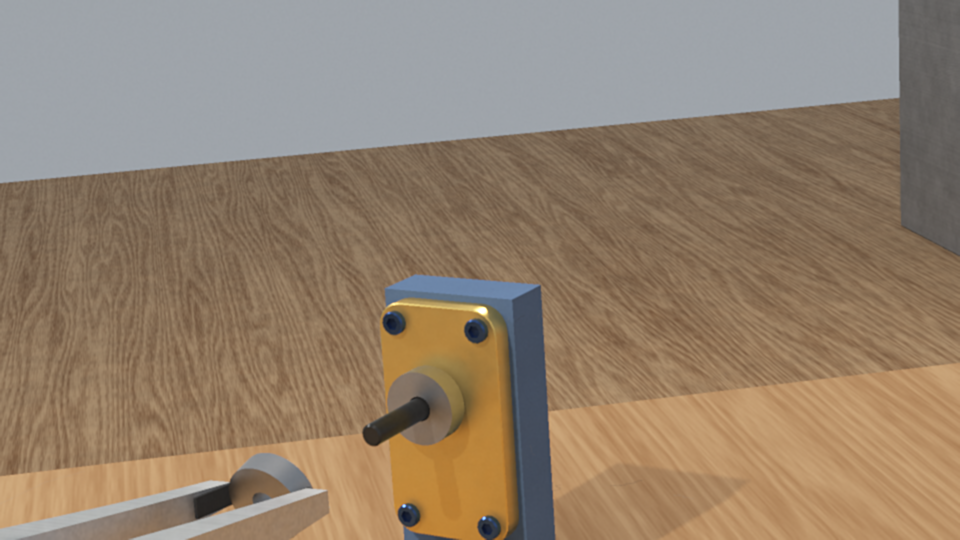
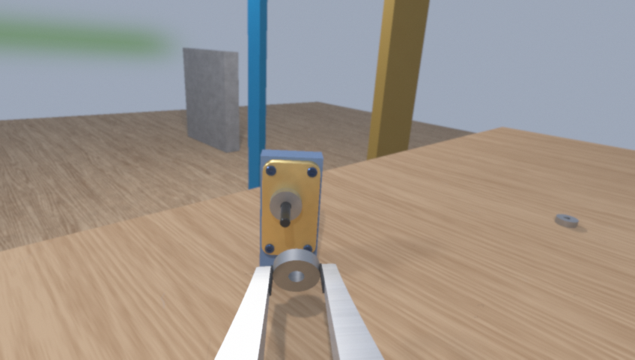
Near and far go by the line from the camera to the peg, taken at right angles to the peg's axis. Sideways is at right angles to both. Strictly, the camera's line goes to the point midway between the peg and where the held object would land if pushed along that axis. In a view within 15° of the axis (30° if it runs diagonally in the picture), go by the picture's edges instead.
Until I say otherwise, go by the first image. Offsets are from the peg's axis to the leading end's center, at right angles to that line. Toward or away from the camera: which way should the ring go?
Away from the camera
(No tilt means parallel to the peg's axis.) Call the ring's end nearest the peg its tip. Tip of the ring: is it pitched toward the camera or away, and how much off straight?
Toward, 9°
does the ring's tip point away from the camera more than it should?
no
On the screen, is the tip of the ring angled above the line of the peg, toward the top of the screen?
Yes
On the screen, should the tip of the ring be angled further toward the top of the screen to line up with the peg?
No
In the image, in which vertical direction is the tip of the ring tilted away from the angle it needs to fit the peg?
Up
